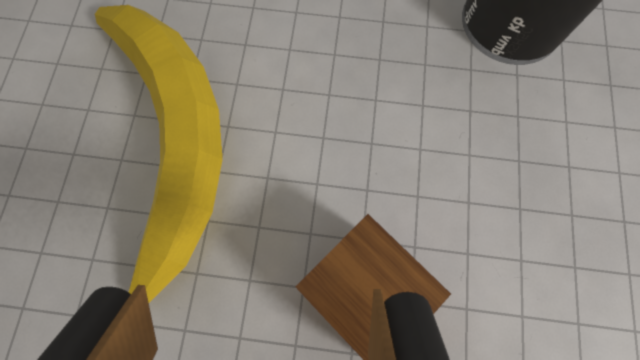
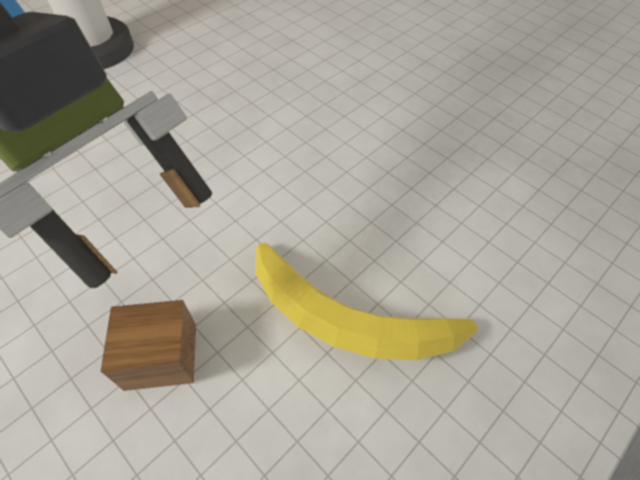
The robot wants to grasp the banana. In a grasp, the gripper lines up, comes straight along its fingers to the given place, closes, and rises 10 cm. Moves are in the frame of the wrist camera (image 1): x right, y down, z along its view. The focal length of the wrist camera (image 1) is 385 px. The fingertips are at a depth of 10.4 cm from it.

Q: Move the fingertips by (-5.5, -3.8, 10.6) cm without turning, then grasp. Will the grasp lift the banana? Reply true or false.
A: true

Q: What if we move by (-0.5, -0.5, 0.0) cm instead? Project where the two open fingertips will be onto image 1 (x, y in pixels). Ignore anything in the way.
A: (132, 297) and (350, 301)

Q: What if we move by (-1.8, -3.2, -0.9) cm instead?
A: (65, 201) and (304, 205)

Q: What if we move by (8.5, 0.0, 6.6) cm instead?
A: (410, 264) and (544, 266)
